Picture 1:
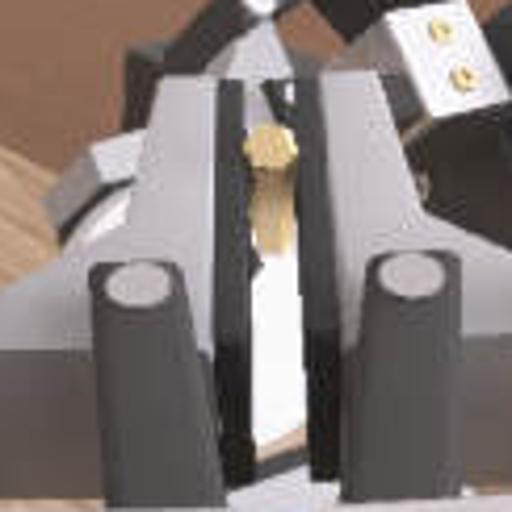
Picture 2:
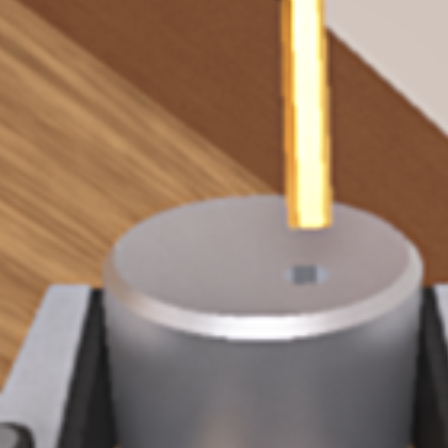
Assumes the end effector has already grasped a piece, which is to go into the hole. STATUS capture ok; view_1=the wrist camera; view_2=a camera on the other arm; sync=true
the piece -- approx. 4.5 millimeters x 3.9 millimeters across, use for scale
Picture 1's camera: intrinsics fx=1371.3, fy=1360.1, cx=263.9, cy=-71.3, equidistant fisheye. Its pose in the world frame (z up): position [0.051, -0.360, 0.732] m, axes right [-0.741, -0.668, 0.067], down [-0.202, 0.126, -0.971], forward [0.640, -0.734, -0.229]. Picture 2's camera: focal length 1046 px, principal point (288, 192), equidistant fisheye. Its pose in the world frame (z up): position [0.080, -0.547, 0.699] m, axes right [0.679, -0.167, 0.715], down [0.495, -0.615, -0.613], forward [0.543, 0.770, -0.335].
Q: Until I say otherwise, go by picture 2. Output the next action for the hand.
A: Tilt the piece's tail end 2 degrees right and 22 degrees towards the camera, pivoting on its tip. Move the piece 2 mm away from the camera. Then push it straight in.
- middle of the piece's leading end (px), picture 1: (273, 240)
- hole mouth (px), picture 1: (243, 261)
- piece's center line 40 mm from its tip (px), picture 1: (270, 162)
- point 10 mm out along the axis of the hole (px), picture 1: (273, 234)
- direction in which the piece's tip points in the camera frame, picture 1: [0.01, 0.39, 0.92]
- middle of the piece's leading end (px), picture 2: (309, 227)
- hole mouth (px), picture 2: (306, 274)
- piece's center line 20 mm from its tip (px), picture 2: (303, 32)
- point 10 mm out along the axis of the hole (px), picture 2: (307, 185)
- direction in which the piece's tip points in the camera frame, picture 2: [0.03, 1.00, -0.02]
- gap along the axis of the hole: 6 mm
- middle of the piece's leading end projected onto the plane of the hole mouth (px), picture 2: (309, 281)
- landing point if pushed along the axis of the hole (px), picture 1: (255, 256)

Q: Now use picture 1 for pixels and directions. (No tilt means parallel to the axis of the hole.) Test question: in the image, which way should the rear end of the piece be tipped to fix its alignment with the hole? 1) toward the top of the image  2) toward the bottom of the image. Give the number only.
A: 1

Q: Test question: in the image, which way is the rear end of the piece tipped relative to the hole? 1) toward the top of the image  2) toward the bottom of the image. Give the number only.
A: 2
